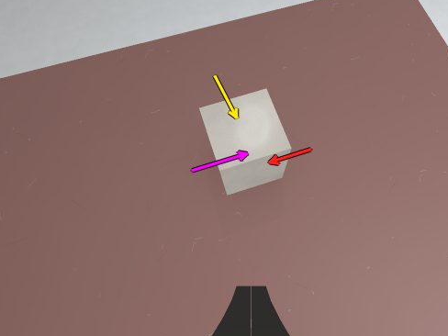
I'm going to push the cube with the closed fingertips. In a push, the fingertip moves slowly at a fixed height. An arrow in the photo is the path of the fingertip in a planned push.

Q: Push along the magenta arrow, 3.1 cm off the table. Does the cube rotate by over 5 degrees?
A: Yes
